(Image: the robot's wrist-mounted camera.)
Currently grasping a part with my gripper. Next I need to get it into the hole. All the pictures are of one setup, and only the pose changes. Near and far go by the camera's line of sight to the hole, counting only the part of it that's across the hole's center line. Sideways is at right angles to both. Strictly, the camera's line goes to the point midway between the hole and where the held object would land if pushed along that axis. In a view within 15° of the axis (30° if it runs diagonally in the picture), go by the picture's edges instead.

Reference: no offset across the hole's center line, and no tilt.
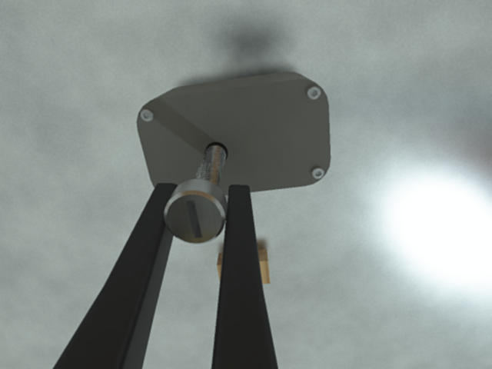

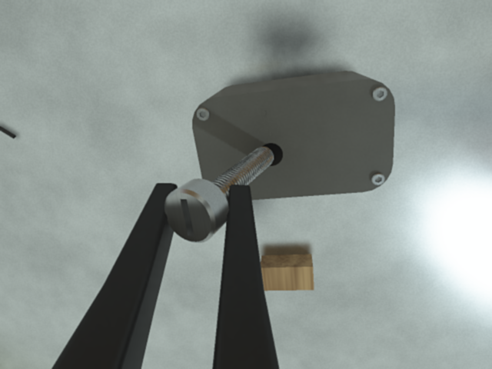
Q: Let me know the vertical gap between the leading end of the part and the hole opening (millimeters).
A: 1

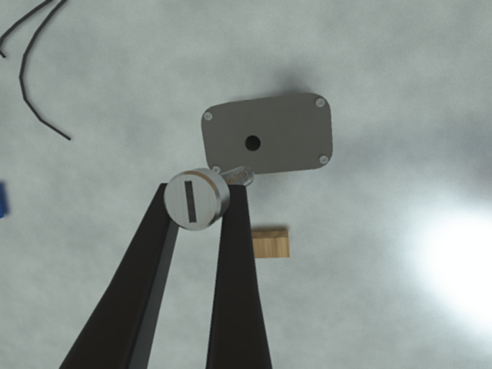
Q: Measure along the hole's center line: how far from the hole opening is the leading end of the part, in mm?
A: Can't tell exactly from nearly end-on: about 58 to 78 mm. A look from the side would help.

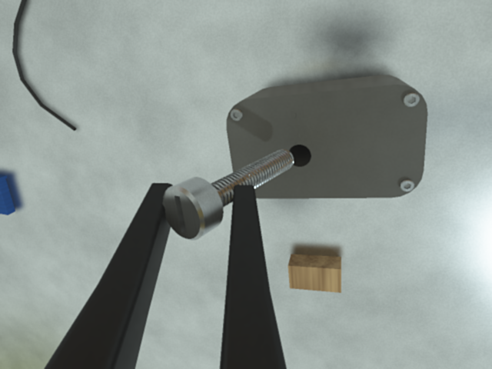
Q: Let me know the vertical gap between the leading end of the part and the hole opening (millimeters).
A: 10

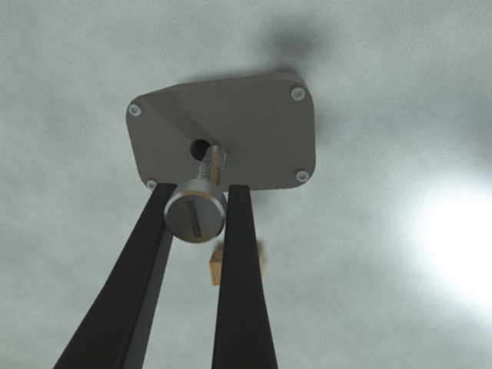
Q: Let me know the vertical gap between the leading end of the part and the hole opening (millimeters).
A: 3

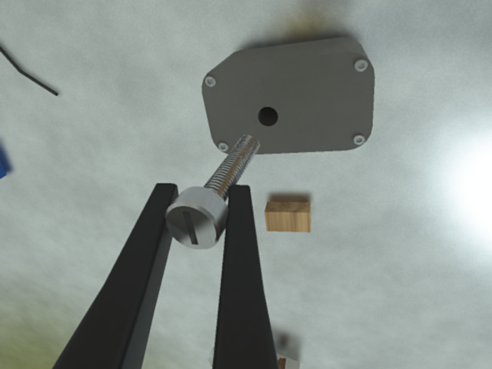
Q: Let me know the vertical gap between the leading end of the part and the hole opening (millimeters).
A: 29

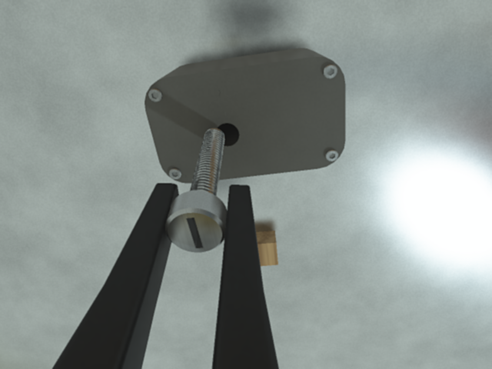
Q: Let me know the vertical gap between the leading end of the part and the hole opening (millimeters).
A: 2

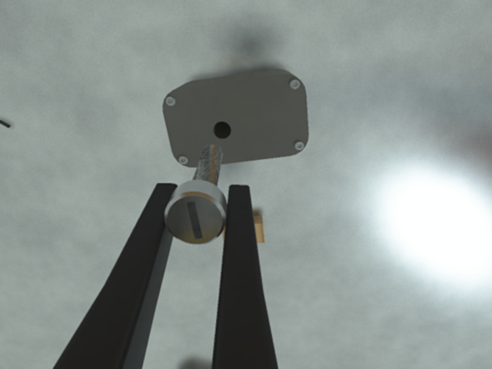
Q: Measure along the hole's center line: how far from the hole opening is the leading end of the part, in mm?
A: Can't tell exactly from nearly end-on: about 42 to 61 mm. A look from the side would help.
